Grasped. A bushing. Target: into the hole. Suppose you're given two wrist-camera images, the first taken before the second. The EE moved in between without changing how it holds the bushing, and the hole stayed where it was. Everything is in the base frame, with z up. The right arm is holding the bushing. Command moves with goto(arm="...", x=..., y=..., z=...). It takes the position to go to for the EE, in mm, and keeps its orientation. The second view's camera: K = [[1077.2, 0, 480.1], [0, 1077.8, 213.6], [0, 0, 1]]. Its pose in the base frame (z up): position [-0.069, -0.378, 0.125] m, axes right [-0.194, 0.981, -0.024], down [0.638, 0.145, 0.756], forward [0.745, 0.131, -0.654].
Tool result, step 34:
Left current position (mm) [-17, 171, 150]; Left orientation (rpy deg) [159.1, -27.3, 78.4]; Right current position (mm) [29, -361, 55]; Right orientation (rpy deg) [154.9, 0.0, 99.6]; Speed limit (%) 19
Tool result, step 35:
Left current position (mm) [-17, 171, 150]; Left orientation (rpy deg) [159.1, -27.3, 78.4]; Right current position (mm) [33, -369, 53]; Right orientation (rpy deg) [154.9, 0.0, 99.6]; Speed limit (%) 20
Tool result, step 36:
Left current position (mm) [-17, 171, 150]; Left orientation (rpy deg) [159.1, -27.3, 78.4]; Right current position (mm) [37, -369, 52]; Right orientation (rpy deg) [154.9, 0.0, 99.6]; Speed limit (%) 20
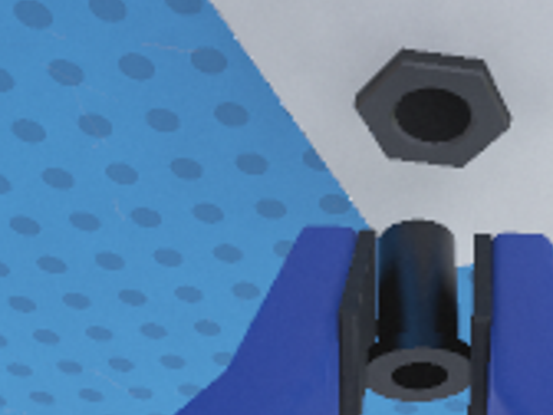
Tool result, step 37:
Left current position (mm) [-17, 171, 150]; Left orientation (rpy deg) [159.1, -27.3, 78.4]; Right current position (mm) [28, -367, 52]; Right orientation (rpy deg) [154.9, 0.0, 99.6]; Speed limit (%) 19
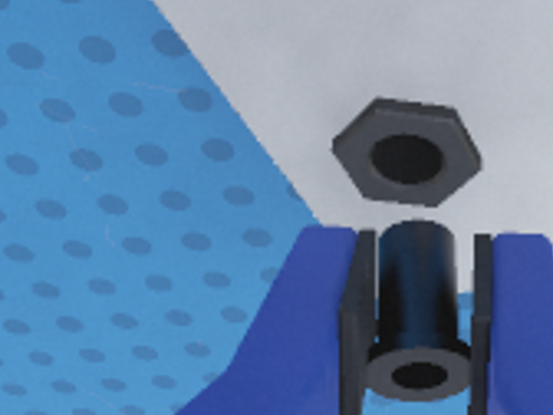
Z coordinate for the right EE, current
52
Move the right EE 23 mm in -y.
goto(arm="right", x=28, y=-390, z=52)
